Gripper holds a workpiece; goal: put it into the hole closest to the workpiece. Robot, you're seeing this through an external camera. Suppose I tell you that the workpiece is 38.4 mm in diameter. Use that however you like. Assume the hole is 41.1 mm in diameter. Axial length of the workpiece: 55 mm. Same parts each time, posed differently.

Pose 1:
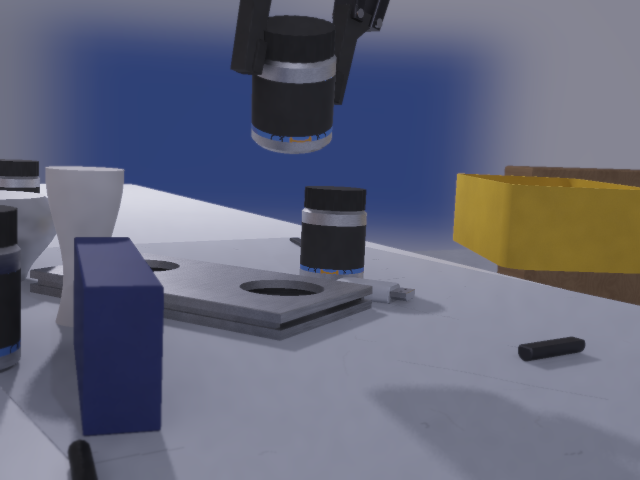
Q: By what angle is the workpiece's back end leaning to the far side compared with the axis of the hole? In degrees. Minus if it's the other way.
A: -22

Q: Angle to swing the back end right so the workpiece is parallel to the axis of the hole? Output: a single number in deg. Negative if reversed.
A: 0
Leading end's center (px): (291, 139)
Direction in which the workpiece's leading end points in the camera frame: [-0.05, 0.87, 0.48]

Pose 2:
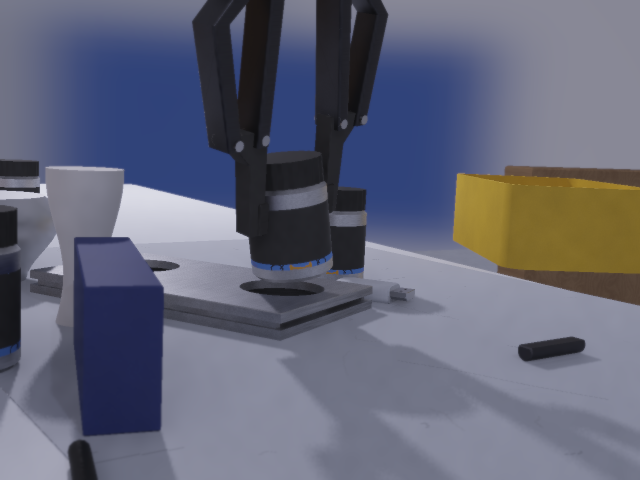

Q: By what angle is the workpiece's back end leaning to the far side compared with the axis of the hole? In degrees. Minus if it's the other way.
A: -7

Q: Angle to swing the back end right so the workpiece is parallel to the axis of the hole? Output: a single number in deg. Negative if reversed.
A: 7
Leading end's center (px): (292, 271)
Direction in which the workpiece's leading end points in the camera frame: [0.08, 0.97, 0.25]
